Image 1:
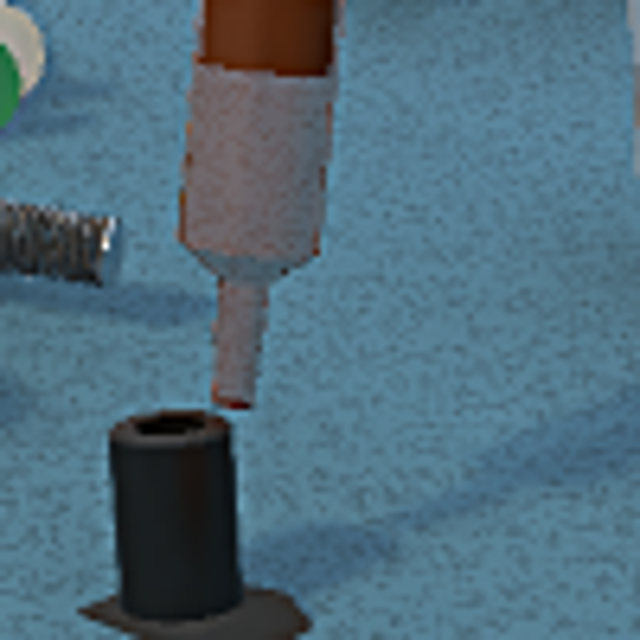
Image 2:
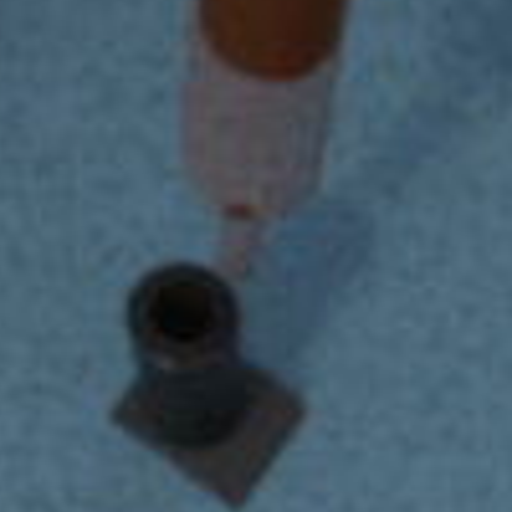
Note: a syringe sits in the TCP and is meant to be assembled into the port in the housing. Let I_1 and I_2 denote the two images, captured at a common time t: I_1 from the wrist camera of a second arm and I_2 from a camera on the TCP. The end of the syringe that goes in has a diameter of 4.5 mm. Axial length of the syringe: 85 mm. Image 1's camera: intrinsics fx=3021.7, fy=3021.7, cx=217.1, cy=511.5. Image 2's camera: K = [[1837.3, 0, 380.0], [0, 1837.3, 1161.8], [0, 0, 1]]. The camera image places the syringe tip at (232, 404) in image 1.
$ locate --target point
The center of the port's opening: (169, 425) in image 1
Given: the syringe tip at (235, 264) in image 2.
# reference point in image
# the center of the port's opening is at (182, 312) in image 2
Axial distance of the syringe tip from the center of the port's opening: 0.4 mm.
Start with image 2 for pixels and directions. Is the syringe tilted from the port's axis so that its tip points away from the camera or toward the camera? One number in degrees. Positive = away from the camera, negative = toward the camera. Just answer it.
-4

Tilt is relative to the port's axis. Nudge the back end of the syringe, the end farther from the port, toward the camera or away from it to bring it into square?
Toward the camera

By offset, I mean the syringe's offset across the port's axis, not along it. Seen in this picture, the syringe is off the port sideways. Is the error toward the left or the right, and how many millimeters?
Toward the right, 6 mm

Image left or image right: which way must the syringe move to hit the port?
Image left

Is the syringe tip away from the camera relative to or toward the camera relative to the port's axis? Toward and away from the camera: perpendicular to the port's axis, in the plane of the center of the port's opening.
Away

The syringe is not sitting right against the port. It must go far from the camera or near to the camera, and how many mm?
Near to the camera, by 4 mm.

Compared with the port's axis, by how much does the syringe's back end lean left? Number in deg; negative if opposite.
-9

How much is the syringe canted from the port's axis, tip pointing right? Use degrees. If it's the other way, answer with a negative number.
-9

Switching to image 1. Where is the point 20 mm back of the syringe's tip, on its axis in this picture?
(254, 175)

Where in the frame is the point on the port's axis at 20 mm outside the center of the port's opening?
(154, 195)

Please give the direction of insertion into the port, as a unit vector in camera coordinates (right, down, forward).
[0.06, 0.95, 0.30]

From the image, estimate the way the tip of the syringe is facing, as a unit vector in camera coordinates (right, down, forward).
[-0.09, 0.97, 0.23]

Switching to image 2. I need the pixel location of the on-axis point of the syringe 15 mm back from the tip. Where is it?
(251, 149)

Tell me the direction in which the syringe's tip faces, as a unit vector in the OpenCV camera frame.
[-0.16, 0.19, 0.97]

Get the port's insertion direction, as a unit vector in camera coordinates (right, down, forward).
[-0.02, 0.11, 0.99]

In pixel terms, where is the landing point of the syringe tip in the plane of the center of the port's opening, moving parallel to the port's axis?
(236, 267)

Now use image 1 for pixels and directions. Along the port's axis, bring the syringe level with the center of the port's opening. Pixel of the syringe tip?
(232, 409)

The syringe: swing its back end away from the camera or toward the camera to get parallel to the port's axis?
Toward

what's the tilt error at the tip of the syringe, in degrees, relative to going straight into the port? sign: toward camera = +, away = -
+4°
